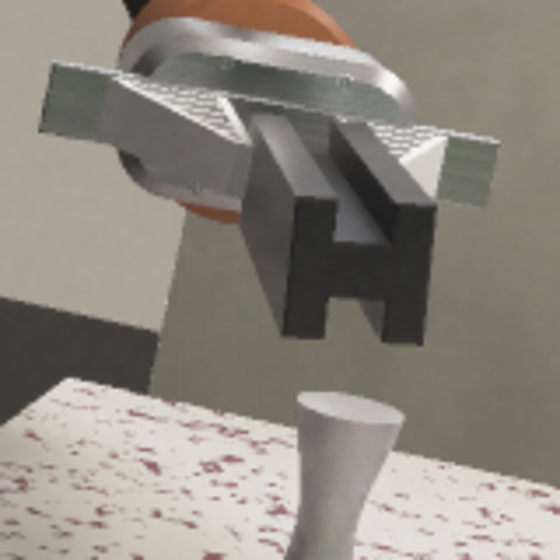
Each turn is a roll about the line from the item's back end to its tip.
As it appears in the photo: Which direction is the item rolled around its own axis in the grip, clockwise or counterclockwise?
Counterclockwise

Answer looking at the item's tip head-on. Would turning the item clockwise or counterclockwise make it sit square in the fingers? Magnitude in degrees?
Clockwise, 6 degrees
